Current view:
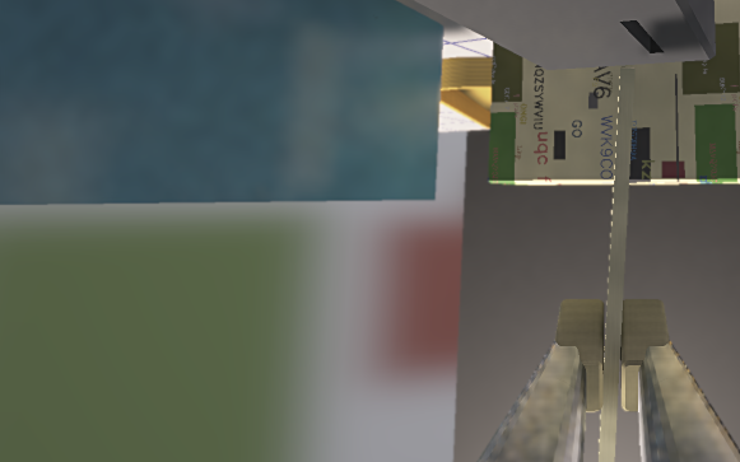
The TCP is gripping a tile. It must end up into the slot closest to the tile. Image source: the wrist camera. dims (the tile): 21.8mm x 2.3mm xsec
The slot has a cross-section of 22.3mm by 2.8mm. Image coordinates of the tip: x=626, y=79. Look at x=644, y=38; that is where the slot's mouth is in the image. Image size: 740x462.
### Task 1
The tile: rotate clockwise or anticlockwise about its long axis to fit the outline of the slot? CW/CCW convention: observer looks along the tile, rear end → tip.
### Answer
Anticlockwise
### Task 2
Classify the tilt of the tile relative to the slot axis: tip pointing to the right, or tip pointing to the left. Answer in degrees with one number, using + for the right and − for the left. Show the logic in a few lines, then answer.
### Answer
Tip at x=626, y=79
50 mm back along its center line: x=610, y=375
If it were straight, that would be at x=627, y=377
The difference has a component of 17.4 px to the left
At about 6.06 px/mm, that's 17.4 / 6.06 = 2.9 mm
Its rear end leans asin(2.9 / 50) = 3° that way, so its tip points to the right
Final answer: +3
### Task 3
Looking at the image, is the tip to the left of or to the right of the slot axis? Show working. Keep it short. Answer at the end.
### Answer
Tip at x=626, y=79, slot at x=644, y=38
Gap along the axis ≈ 7.0 mm
Pushed straight in, it lands at x=626, y=41
Its miss has a component of 17.9 px to the left
Scale that way ≈ 5.59 px/mm
Offset = 17.9 / 5.59 = 3.2 mm
Final answer: Left
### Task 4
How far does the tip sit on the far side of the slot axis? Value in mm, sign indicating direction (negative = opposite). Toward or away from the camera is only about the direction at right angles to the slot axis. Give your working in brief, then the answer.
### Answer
Tip at x=626, y=79, slot at x=644, y=38
Gap along the axis ≈ 7.0 mm
Pushed straight in, it lands at x=626, y=41
Its miss has a component of 2.3 px further from the camera
Scale that way ≈ 1.46 px/mm
Offset = 2.3 / 1.46 = 1.6 mm
Final answer: +1.6
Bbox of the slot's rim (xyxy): [619, 20, 664, 53]
